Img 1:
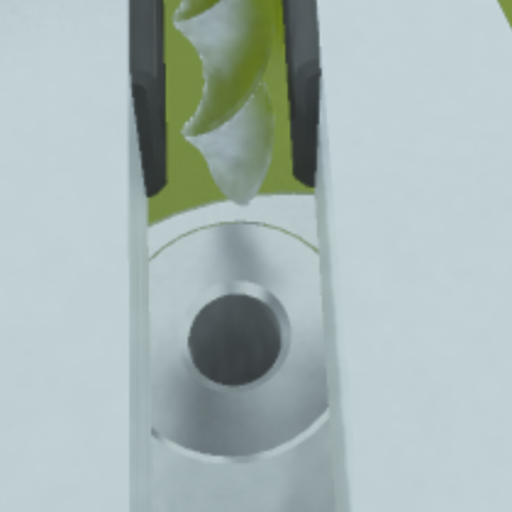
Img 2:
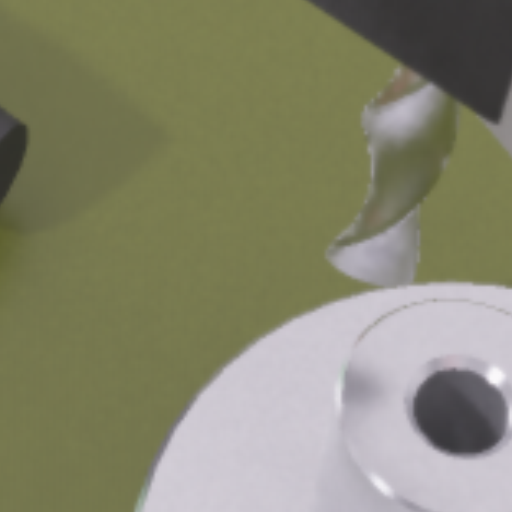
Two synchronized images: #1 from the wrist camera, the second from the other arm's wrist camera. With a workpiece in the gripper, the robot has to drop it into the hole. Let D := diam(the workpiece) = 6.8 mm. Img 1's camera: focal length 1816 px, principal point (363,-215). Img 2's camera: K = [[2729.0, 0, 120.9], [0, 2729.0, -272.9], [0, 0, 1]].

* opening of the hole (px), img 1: (234,335)
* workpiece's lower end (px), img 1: (229,166)
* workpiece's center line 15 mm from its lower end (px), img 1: (226,77)
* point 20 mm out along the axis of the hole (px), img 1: (219,232)
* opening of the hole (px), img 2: (462,406)
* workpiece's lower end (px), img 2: (369,265)
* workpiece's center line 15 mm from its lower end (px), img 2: (402,146)
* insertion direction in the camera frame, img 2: [-0.06, 0.69, 0.73]
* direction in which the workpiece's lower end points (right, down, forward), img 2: [-0.09, 0.70, 0.71]
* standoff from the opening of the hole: 8.3 mm
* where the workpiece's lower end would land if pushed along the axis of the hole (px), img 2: (356,324)
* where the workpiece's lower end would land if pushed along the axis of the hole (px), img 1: (235,211)

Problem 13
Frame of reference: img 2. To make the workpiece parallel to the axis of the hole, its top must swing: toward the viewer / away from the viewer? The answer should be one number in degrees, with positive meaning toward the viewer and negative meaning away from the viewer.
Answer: 2

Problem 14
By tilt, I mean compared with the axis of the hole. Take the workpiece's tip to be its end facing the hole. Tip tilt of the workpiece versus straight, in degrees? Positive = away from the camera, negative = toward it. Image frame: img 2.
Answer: -2°

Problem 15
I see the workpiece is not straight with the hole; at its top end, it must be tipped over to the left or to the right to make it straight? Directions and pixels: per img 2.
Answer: It must be tipped to the left.

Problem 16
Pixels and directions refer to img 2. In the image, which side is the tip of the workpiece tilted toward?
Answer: Left

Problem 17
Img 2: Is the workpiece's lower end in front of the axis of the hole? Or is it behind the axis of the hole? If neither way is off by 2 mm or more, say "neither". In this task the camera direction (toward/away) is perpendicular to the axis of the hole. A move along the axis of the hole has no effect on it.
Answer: behind

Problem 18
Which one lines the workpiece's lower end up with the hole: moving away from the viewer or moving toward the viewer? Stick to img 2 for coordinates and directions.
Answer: toward

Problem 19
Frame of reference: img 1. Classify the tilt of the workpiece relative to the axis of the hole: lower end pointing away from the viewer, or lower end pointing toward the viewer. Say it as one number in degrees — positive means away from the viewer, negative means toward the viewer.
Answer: 1
